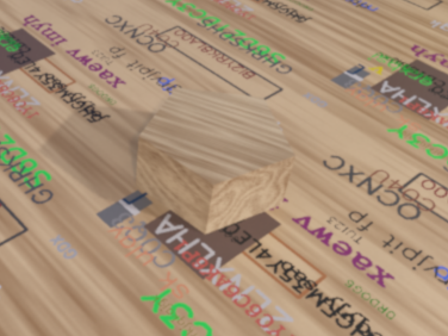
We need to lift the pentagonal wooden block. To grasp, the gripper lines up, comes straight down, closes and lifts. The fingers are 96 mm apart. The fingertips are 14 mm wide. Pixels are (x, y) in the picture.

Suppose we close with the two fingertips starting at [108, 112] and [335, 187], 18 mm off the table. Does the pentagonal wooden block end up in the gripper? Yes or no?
Yes
